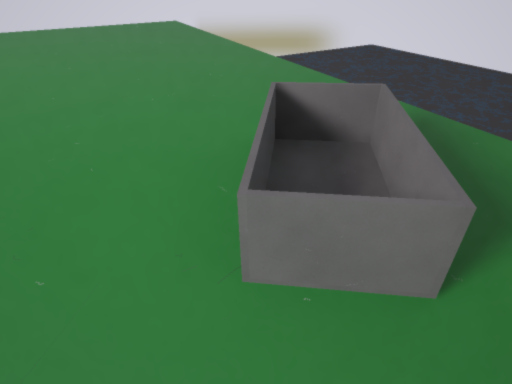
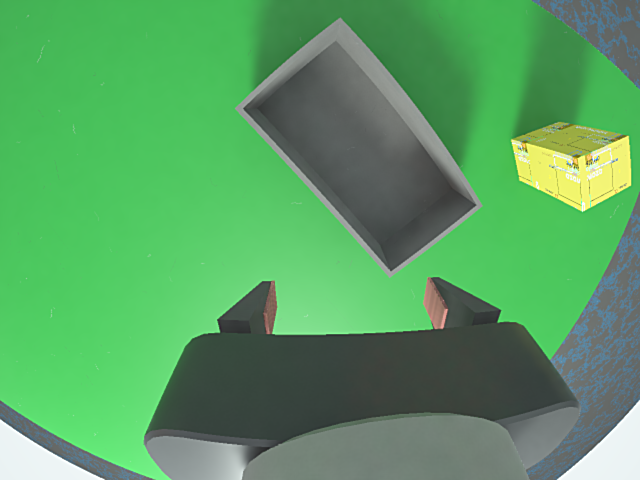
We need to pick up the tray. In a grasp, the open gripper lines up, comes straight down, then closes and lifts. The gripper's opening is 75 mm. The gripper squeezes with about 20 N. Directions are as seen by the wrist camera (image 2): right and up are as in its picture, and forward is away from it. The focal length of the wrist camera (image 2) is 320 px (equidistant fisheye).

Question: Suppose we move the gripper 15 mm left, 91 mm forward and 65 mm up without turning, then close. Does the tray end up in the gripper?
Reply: Yes
